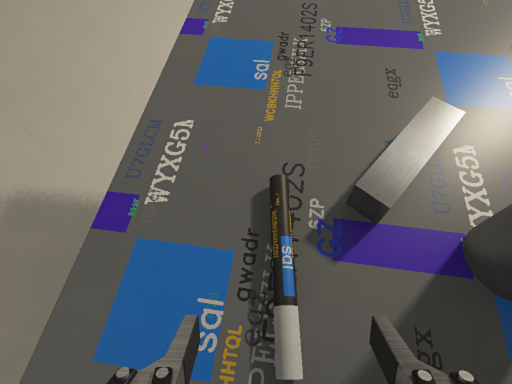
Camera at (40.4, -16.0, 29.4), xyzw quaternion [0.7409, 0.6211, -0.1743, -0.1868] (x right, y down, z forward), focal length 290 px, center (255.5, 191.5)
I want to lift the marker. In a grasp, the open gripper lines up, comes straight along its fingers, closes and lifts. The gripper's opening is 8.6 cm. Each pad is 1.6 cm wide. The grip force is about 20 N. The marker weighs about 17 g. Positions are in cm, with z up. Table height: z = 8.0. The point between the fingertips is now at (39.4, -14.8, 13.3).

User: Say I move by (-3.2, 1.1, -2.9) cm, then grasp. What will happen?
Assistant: The fingers miss it, and close on air.

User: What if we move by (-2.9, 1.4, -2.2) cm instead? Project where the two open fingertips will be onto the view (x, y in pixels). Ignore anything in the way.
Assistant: (225, 277) and (364, 277)

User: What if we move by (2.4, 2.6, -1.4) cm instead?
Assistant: (258, 371) and (428, 373)
